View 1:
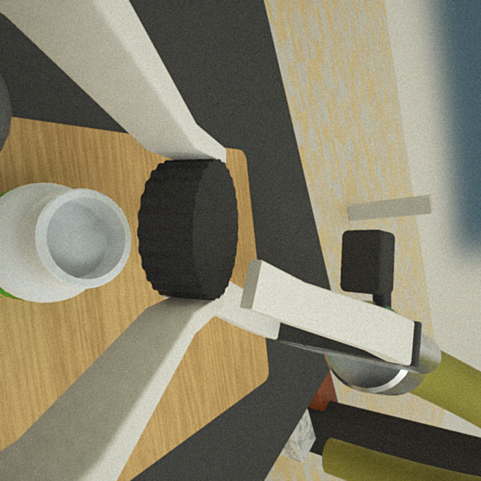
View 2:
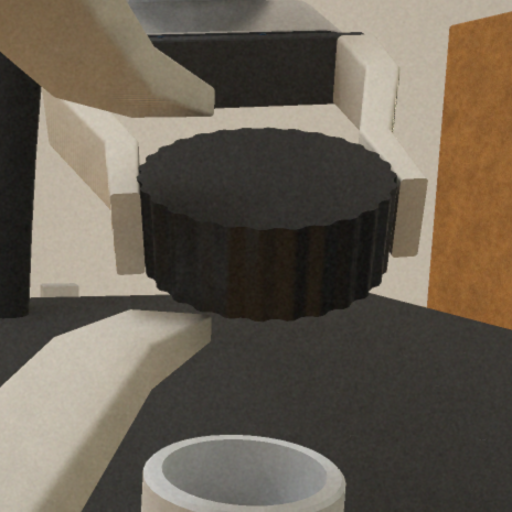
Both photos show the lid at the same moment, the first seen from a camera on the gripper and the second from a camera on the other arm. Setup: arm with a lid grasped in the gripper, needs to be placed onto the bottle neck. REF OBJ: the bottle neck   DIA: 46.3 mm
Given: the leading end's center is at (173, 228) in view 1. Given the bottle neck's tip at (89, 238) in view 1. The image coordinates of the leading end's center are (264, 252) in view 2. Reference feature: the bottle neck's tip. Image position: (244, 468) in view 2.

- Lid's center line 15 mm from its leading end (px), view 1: (209, 229)
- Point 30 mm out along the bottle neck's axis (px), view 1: (127, 234)
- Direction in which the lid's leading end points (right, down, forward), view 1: [-0.96, -0.04, 0.27]
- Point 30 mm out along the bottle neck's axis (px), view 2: (252, 340)
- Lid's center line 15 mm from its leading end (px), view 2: (266, 188)
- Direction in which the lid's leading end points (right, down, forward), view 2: [0.00, 0.88, 0.48]
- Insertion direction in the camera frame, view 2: [-0.06, 0.99, 0.09]
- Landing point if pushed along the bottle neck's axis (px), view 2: (250, 481)
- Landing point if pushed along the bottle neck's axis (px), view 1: (102, 236)
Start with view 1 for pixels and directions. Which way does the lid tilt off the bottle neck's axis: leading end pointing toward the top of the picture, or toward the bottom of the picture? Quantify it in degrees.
Up, 7°
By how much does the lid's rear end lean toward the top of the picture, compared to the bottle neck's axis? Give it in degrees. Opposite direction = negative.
-7
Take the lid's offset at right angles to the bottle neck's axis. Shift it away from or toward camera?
Toward
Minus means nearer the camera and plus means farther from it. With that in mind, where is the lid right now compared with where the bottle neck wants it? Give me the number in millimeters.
+7 mm
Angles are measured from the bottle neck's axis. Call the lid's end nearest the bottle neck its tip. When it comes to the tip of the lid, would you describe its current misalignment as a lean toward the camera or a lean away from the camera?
Toward
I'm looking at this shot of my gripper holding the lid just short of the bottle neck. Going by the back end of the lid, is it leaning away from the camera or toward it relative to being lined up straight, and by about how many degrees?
Away from the camera, 23°
